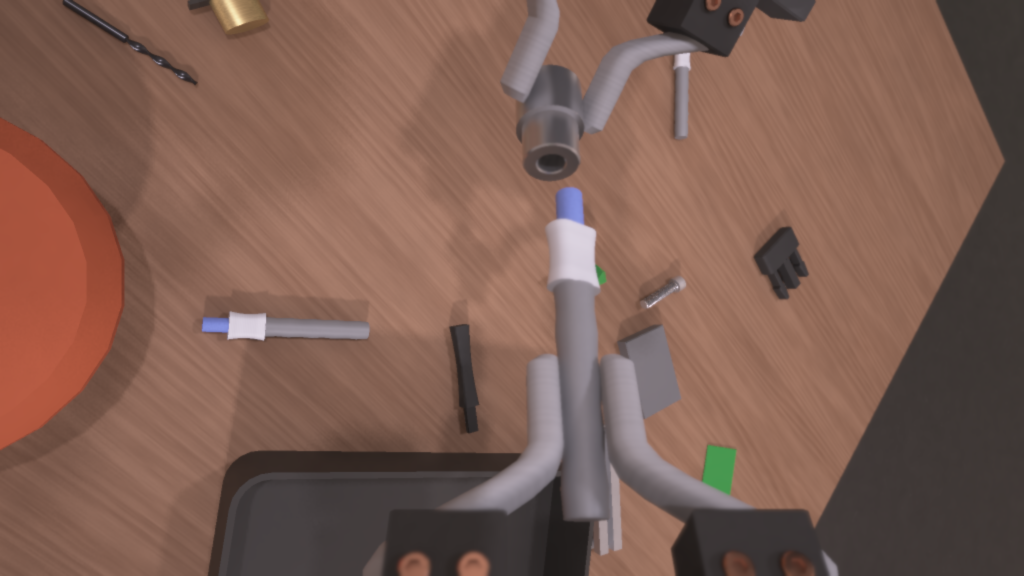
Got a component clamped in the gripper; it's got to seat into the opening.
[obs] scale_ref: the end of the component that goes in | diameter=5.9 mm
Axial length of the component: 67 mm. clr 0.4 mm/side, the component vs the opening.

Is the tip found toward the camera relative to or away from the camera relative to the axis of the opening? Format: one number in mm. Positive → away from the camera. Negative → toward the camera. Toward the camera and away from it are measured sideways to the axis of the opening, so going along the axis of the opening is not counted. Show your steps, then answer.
Tip at (568, 194), opening at (551, 164)
Gap along the axis ≈ 11.8 mm
Pushed straight in, it lands at (566, 153)
Its miss has a component of 9.6 px toward the camera
Scale that way ≈ 2.81 px/mm
Offset = 9.6 / 2.81 = 3.4 mm
So: -3.4
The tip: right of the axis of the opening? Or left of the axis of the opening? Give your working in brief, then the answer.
Tip at (568, 194), opening at (551, 164)
Gap along the axis ≈ 11.8 mm
Pushed straight in, it lands at (566, 153)
Its miss has a component of 15.4 px right
Scale that way ≈ 4.28 px/mm
Offset = 15.4 / 4.28 = 3.6 mm
So: right
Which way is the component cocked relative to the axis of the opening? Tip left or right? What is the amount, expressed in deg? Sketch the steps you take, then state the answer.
Tip at (568, 194)
50 mm back along its center line: (580, 419)
If it were straight, that would be at (581, 416)
The difference has a component of 0.4 px left
At about 5.49 px/mm, that's 0.4 / 5.49 = 0.1 mm
Its tail end leans asin(0.1 / 50) = 0° that way
So: 0 degrees
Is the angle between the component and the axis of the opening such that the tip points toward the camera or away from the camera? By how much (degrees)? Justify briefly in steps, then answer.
If it were straight, the component would be seen about 53° from end-on
It's seen about 55° from end-on
Its tail end leans 55 - 53 = 2° away from the camera, so its tip points toward the camera
So: toward, 2 degrees
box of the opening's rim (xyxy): [537, 154, 565, 173]
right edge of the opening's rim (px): (565, 163)
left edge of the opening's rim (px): (537, 165)
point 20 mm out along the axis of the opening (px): (554, 235)
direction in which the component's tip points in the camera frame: [0.00, -0.90, 0.45]
